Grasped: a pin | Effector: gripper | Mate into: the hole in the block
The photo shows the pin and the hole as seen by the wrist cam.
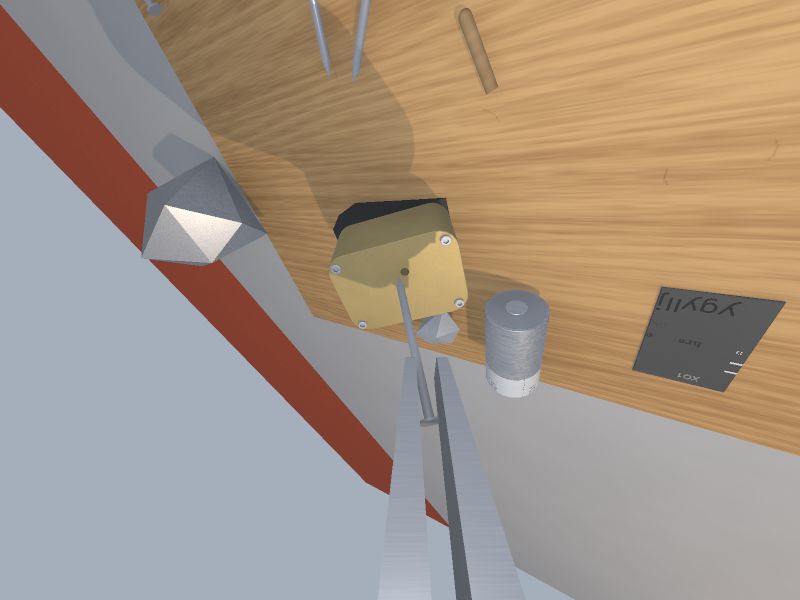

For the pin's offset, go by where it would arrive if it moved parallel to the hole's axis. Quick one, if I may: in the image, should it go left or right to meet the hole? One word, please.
right
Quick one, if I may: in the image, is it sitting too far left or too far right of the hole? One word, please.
left
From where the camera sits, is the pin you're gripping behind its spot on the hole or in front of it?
Behind
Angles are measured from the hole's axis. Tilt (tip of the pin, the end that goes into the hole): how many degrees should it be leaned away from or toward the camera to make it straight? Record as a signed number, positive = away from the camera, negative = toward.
17°
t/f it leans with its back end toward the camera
false
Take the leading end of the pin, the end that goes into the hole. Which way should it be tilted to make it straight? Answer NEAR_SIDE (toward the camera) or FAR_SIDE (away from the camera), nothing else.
FAR_SIDE
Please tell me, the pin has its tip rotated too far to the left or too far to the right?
Too far to the left.
